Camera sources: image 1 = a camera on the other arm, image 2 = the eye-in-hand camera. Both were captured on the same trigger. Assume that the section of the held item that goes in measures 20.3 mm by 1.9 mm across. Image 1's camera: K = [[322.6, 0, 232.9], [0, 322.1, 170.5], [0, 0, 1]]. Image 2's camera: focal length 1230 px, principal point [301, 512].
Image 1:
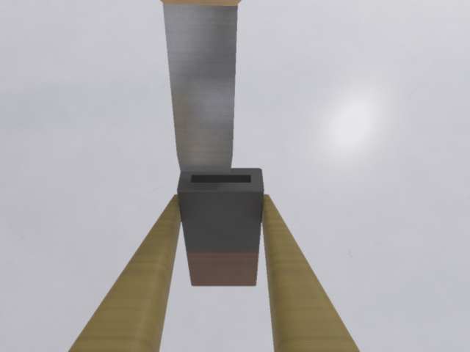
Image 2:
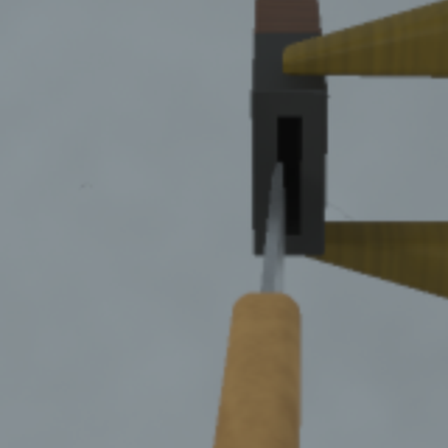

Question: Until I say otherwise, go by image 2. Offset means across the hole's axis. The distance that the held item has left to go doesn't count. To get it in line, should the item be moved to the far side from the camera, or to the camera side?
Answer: To the camera side, 5.8 mm.
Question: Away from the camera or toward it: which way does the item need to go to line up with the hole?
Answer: toward
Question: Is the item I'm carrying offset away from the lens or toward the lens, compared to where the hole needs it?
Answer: It's offset away from the lens.
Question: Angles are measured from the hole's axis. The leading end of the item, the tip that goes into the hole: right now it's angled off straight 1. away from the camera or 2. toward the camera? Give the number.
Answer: 1
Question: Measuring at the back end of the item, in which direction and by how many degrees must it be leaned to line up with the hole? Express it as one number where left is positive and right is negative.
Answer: -2°
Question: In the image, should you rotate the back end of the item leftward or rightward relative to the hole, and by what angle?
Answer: Rightward, 2°
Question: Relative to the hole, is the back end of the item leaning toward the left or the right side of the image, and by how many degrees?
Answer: Toward the left side, 2 degrees
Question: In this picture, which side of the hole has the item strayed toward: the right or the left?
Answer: It has strayed toward the left.
